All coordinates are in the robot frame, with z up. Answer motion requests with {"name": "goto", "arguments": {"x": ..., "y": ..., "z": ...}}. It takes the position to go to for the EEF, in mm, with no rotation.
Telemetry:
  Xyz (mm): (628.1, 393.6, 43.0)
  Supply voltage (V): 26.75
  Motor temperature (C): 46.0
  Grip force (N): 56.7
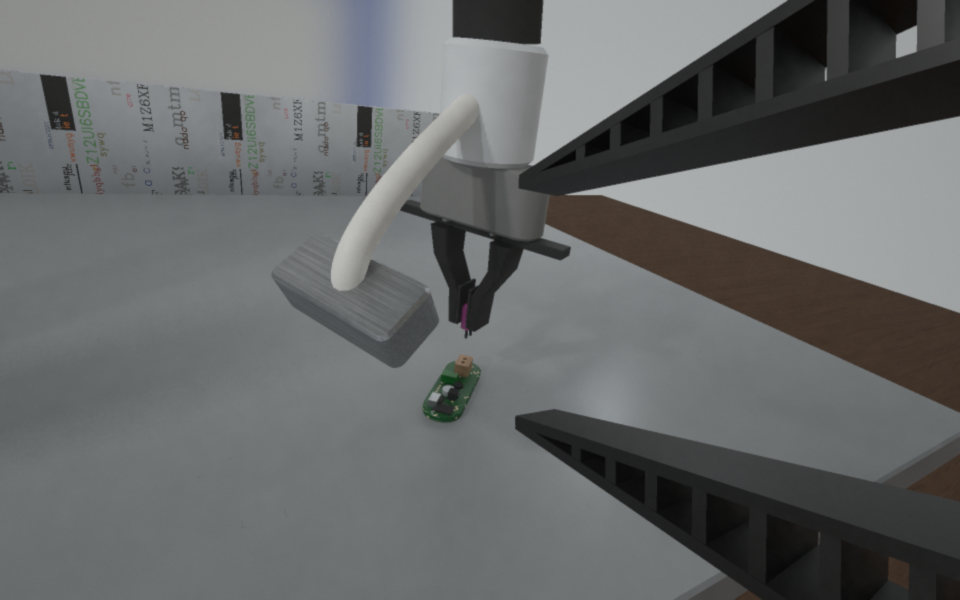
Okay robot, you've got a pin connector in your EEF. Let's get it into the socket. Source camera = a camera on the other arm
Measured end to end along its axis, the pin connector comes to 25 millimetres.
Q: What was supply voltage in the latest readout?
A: 26.75 V
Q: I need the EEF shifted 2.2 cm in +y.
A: {"name": "goto", "arguments": {"x": 628.1, "y": 415.6, "z": 43.0}}
